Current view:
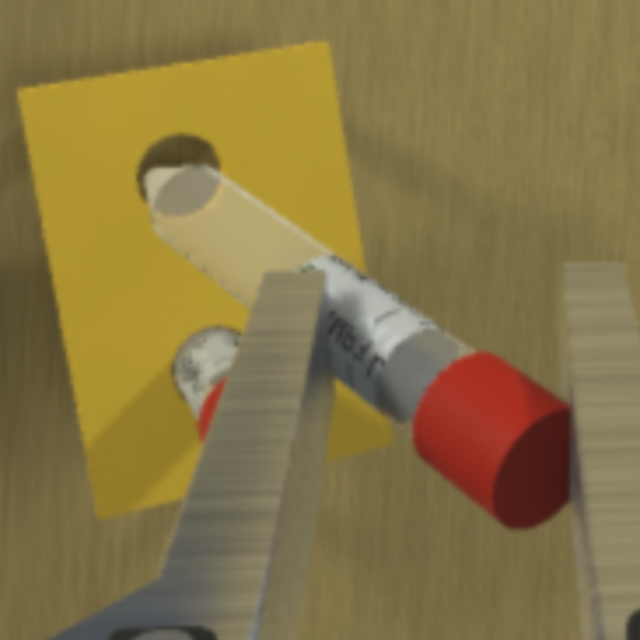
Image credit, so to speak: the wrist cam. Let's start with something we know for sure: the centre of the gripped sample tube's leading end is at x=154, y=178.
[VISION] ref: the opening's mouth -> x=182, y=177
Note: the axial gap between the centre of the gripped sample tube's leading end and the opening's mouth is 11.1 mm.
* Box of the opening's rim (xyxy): [137, 133, 226, 220]
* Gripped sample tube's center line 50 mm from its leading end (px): x=408, y=368
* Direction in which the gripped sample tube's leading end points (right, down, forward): [-0.67, -0.34, 0.66]
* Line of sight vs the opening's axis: 9°
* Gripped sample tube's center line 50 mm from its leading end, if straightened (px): x=215, y=233

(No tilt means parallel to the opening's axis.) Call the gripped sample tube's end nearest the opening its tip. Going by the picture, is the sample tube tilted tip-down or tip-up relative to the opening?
tip-up

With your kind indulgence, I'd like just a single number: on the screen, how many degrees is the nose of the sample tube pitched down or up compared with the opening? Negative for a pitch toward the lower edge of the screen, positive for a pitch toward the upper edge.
+17°

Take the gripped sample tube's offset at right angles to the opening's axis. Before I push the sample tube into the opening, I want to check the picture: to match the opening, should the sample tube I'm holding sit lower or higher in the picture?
lower

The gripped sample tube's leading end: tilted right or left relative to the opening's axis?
Left

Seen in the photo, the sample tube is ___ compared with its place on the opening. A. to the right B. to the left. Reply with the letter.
B

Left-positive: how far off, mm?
4.5 mm
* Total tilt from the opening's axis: 28°
